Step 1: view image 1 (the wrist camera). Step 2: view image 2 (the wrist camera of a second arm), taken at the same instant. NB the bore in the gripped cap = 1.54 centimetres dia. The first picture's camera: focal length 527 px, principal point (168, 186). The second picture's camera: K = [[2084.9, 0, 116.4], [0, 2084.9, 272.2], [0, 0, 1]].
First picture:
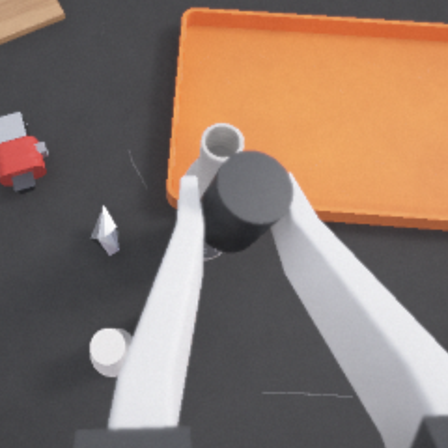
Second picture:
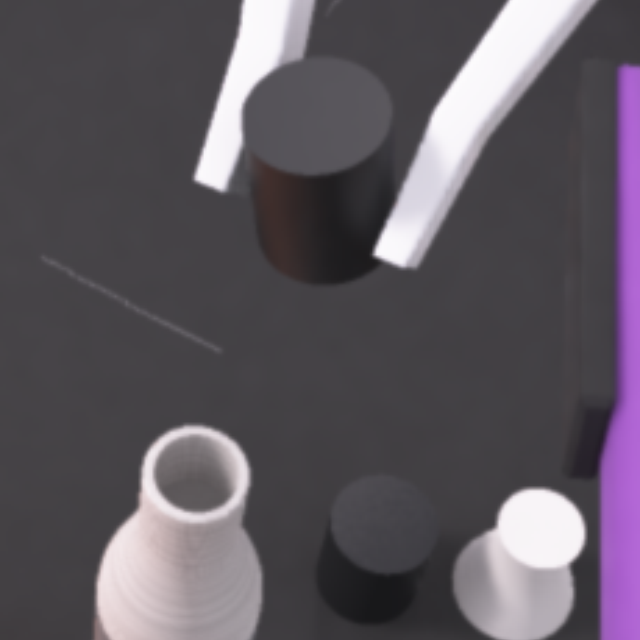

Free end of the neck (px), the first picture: (222, 141)
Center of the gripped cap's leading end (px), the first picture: (226, 220)
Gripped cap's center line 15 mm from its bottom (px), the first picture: (243, 200)
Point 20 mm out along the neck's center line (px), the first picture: (228, 111)
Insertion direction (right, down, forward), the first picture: [0.00, 0.38, 0.92]
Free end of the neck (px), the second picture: (196, 473)
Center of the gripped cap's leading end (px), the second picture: (327, 228)
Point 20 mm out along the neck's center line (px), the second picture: (206, 406)
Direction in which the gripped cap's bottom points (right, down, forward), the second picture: [0.14, 0.57, 0.81]
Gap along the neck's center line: 17.3 mm
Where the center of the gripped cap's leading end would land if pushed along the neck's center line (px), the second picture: (313, 292)
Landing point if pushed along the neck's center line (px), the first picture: (221, 237)
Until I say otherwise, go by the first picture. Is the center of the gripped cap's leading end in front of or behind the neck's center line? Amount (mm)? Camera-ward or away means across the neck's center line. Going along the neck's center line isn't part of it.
33.8 mm in front
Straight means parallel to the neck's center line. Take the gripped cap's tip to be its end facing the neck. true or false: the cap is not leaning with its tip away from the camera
true
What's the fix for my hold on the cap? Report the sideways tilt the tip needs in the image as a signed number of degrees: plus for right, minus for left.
10°
